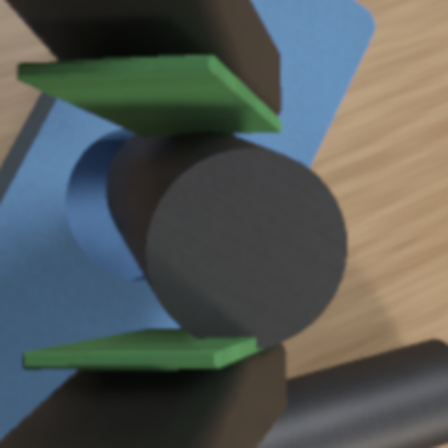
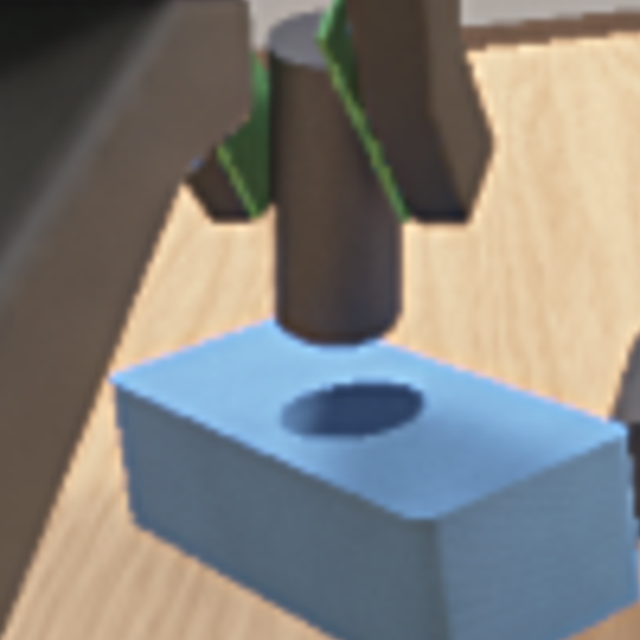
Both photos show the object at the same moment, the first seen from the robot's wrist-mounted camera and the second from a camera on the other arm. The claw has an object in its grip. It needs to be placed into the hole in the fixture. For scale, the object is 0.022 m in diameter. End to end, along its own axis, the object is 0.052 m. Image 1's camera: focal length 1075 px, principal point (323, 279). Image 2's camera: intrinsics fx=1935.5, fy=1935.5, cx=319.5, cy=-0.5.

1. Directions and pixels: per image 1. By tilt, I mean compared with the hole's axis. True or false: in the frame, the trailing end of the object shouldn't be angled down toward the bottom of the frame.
True
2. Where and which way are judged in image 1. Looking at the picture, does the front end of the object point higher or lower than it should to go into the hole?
higher
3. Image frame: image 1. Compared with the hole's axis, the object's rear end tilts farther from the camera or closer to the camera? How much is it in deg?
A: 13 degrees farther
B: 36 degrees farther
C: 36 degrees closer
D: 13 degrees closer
D
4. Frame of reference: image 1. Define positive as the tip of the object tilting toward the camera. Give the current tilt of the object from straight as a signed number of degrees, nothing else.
-13
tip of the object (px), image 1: (179, 191)
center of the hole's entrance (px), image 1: (143, 203)
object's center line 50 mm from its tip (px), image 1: (246, 248)
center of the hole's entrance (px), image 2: (352, 409)
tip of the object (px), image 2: (337, 312)
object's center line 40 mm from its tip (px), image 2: (335, 102)
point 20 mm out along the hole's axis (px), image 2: (338, 298)
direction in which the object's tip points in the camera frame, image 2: [0.01, 0.92, 0.40]
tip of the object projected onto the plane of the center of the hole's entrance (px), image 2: (349, 407)
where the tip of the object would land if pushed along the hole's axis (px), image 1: (146, 199)
